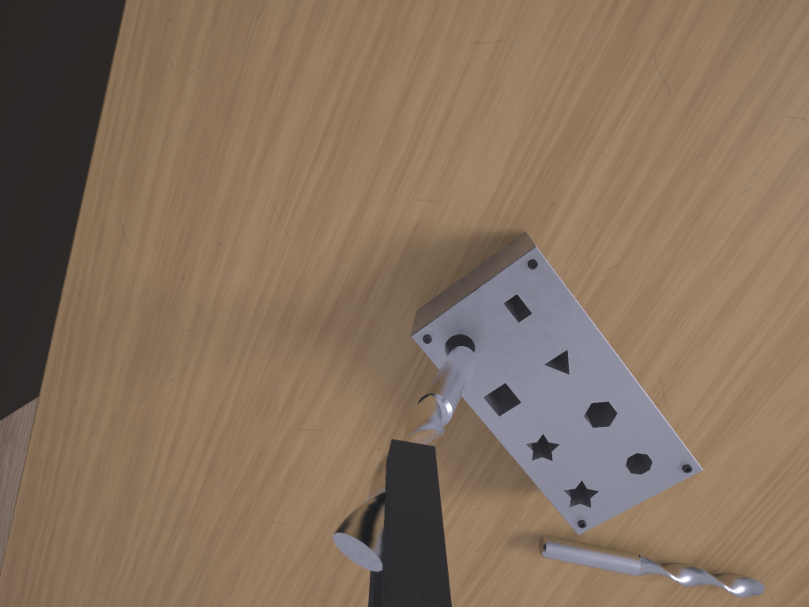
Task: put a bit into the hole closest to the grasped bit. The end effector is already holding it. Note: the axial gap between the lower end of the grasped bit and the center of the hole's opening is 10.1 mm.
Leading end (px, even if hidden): [462, 358]
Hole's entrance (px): [459, 348]
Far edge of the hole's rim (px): [460, 362]
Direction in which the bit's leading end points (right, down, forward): [0.28, -0.21, 0.94]
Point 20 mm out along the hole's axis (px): [460, 367]
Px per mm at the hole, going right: 2.2
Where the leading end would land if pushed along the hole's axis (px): [462, 349]
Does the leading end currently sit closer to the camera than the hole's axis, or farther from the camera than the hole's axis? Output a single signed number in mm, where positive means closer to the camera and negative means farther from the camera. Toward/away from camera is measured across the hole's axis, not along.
-0.4
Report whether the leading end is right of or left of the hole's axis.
Right
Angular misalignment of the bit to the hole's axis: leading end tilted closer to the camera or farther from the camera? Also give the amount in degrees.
Farther, 6.0 deg
